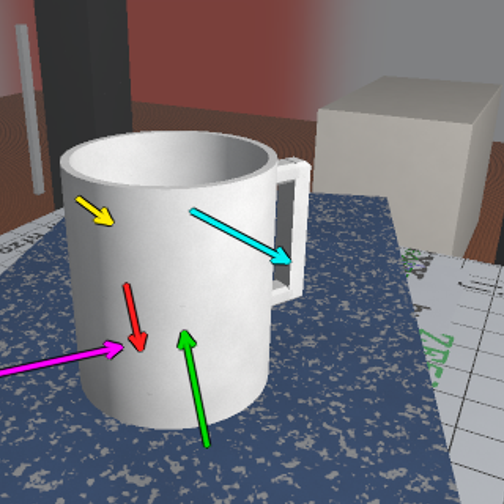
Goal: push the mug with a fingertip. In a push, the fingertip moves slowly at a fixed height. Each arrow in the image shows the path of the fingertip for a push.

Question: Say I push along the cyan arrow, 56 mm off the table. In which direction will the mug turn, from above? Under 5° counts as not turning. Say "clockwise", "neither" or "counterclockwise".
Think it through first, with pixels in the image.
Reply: The push goes from (192, 211) to (287, 261).
In the image, it goes mostly right.
The center of mass is at (184, 280). Projected to the push's height, it's at (184, 255).
The push's line passes above the center of mass.
Pushing right, above the center of mass, turns it clockwise.
Answer: clockwise
